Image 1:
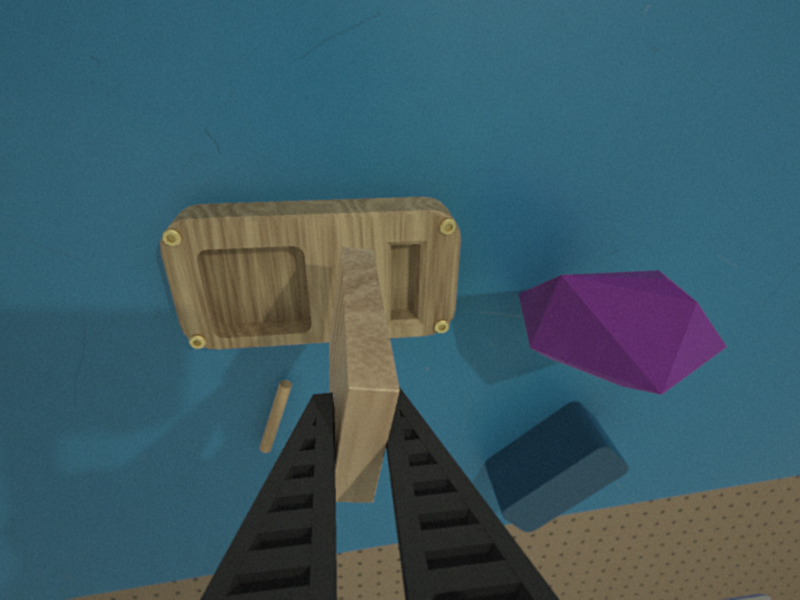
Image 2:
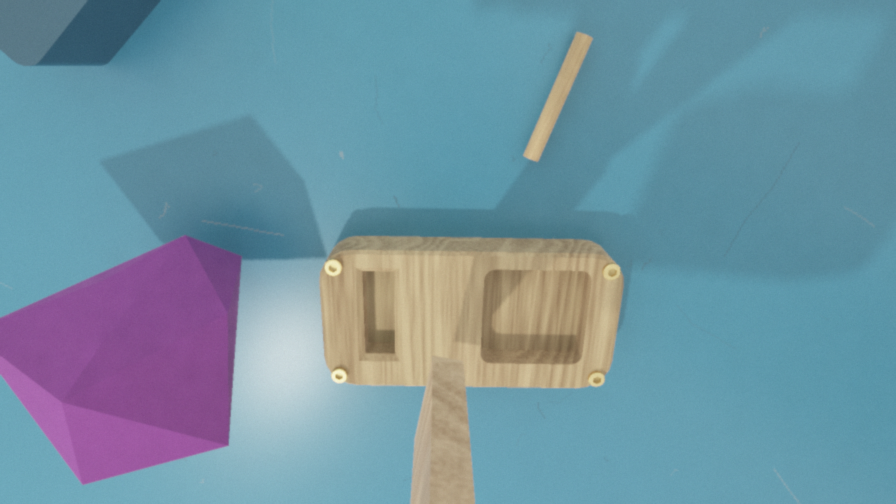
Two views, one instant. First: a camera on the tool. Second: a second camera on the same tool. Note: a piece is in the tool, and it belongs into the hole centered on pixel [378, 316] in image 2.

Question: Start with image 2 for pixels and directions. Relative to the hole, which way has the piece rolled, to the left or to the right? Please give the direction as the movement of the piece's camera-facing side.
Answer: Right
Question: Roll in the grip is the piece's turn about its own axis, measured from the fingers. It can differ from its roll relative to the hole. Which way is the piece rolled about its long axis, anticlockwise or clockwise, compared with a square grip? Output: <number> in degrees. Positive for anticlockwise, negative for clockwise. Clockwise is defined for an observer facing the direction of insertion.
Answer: -11
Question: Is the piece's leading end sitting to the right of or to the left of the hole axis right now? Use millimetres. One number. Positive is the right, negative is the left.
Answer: 22.0
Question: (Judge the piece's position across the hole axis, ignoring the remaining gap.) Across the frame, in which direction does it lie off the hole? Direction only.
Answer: right
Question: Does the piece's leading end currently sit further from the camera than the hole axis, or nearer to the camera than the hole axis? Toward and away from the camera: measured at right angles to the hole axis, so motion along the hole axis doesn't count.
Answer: Further
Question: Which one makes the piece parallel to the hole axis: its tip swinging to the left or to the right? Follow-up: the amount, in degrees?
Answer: 0°
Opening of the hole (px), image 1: (405, 286)
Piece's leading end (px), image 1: (350, 293)
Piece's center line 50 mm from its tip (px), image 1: (358, 410)
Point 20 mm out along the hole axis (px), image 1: (413, 314)
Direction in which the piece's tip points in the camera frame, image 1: [-0.12, -0.49, 0.86]
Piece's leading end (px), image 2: (438, 400)
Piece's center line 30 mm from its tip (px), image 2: (438, 476)
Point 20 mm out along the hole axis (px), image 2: (371, 346)
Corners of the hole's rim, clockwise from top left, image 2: (361, 273), (393, 273), (394, 356), (364, 356)
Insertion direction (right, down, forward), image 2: [0.00, -0.34, 0.94]
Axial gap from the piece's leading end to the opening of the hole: 27.4 mm
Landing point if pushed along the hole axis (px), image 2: (438, 351)
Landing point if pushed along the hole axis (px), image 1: (347, 255)
